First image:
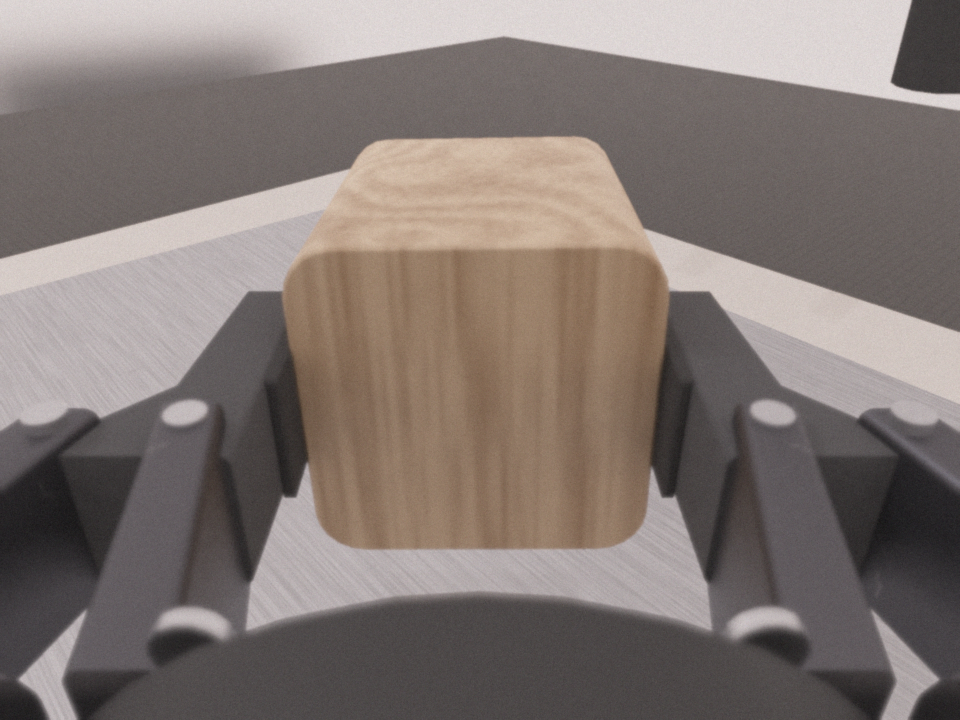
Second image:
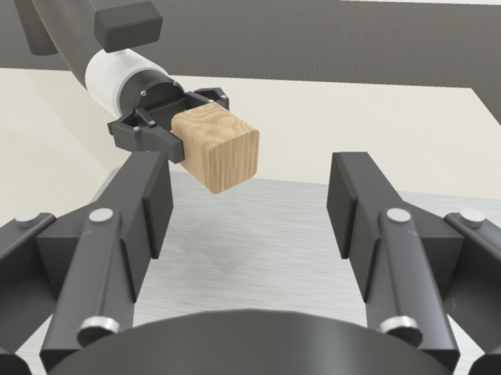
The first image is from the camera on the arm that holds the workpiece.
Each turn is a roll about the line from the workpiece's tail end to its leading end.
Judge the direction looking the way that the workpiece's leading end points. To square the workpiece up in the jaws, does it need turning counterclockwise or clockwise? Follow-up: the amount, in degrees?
Clockwise, 1.2 deg

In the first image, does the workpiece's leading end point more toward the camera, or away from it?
Away

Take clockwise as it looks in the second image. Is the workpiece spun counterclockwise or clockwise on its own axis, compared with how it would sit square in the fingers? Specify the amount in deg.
Clockwise, 1.2 deg
